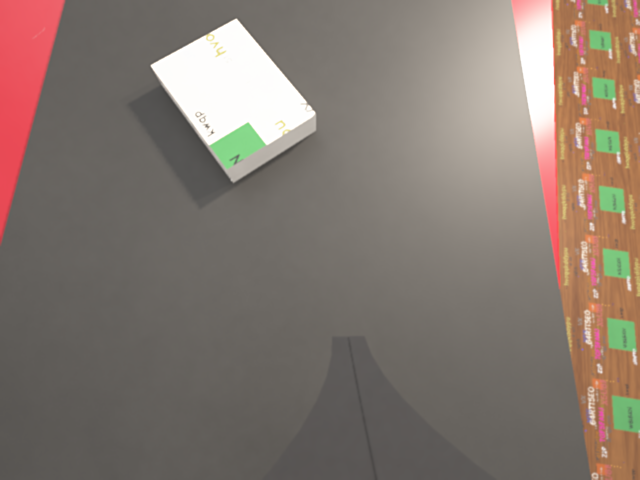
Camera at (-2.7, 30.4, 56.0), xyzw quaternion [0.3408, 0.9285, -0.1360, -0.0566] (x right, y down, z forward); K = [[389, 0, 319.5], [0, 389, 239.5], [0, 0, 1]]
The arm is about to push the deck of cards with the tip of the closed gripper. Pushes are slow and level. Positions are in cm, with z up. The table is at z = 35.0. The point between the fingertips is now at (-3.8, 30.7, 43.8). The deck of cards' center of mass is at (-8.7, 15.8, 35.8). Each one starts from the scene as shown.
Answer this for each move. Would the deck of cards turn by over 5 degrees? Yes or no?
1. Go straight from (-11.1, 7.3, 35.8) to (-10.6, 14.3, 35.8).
Yes
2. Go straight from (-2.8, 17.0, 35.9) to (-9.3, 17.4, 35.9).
Yes
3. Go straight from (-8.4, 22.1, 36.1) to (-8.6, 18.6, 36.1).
No
